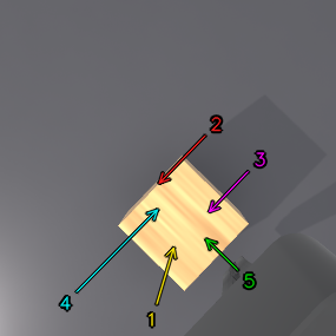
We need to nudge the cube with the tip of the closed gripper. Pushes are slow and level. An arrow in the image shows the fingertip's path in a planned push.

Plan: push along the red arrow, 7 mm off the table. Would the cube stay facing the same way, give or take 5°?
No.
